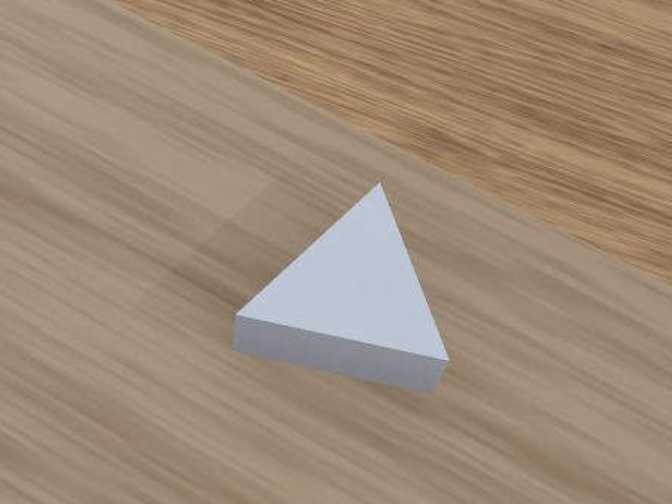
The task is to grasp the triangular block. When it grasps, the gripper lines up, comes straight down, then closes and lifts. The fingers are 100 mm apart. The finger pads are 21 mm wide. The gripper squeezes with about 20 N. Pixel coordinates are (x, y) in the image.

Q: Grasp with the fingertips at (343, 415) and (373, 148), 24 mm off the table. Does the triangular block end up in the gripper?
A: Yes
